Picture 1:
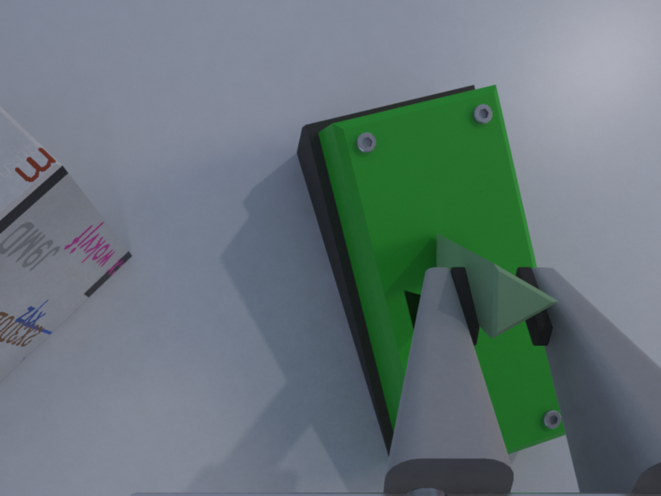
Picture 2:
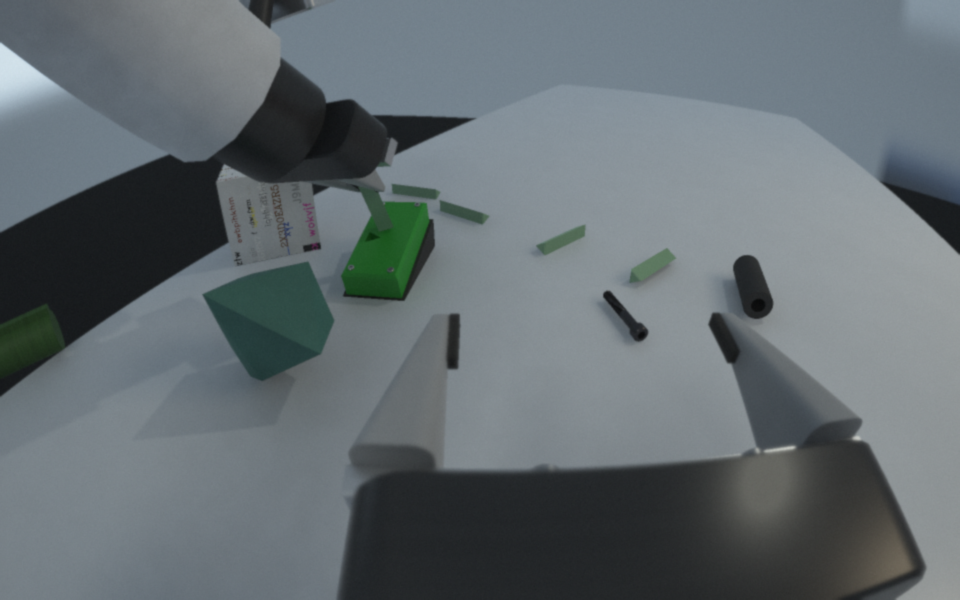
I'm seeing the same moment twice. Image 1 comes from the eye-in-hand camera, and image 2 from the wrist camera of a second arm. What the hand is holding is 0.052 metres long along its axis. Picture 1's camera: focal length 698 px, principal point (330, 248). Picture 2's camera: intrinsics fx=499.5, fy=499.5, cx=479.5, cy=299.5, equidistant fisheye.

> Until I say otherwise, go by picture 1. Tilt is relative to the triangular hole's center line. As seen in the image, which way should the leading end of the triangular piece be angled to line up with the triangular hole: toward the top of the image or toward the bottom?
bottom
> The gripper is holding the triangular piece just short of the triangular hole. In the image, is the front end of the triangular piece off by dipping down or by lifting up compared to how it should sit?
up
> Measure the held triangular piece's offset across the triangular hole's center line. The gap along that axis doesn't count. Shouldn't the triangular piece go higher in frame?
No
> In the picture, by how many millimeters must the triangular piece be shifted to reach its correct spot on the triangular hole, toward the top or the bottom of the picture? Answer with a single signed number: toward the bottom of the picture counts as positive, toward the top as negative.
+12.4 mm
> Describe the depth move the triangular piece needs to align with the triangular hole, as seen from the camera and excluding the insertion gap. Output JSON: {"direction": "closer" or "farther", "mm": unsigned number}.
{"direction": "closer", "mm": 2.0}
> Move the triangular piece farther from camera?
No
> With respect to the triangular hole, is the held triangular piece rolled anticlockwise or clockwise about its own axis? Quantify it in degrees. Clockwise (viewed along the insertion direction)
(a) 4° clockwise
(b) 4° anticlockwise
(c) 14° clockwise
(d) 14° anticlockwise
c
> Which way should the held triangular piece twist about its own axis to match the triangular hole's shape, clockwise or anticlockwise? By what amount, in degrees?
anticlockwise, 14°
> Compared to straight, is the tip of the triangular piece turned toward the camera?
No
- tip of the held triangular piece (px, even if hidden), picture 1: (450, 257)
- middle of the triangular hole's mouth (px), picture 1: (424, 311)
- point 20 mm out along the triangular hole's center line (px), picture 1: (460, 326)
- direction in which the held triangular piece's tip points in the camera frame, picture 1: [0.00, -0.10, 0.99]
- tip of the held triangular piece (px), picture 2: (386, 227)
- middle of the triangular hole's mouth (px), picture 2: (371, 237)
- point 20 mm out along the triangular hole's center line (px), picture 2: (365, 212)
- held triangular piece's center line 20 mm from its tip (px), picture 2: (376, 203)
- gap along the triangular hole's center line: 0.9 mm
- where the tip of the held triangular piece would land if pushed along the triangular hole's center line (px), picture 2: (387, 228)
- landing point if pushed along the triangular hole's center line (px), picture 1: (449, 257)
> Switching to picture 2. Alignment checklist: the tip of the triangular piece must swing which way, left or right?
left
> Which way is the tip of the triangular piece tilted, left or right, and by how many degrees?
Right, 11 degrees
